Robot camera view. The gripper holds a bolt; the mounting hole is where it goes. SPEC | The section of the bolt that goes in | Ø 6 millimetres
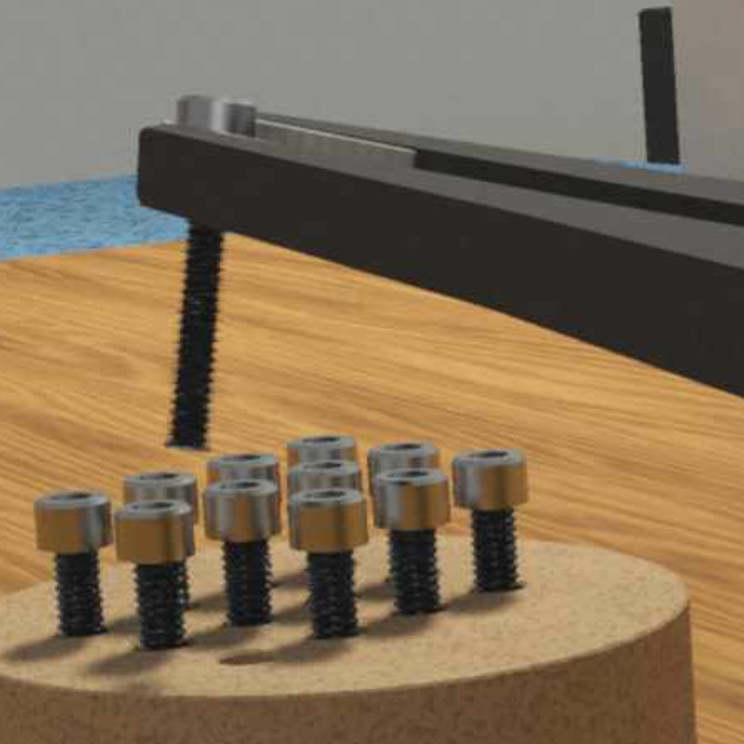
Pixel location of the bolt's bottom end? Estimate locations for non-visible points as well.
(187, 449)
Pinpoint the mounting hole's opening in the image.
(248, 657)
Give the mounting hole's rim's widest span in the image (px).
61
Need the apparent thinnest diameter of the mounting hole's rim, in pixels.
14
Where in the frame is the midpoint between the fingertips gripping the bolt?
(189, 155)
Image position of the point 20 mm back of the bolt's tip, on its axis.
(202, 278)
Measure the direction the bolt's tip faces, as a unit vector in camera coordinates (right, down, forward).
[-0.09, 1.00, 0.00]
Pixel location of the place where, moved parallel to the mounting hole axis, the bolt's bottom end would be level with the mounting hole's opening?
(201, 646)
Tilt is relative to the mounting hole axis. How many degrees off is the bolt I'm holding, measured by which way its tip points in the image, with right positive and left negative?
-9°
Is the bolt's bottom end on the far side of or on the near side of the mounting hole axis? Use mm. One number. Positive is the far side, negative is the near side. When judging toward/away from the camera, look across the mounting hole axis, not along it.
7.3
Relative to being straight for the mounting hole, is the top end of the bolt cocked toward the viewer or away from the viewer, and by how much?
Away from the viewer, 6°
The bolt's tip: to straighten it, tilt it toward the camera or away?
Away, by 6°.
